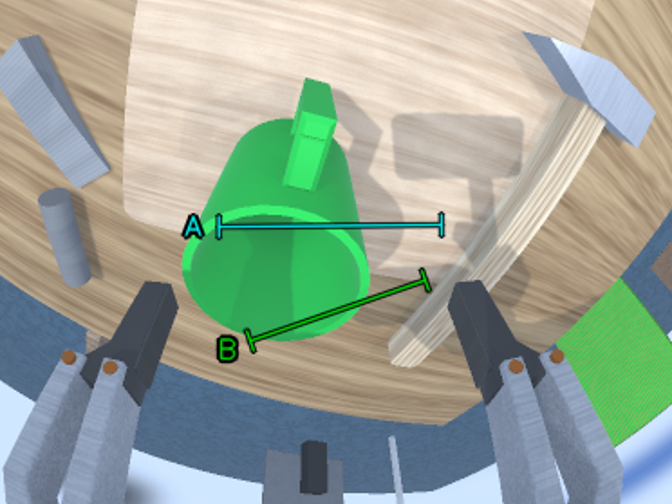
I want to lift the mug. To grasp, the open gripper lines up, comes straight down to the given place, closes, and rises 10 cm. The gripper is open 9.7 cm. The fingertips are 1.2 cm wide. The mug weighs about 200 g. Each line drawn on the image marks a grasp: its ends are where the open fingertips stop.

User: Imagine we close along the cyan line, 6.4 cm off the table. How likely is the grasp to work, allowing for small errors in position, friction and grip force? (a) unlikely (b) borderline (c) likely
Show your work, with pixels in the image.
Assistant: Open fingertips: [218, 226] and [441, 224]
Way in: a finger hits the mug at [193, 252].
Answer: a
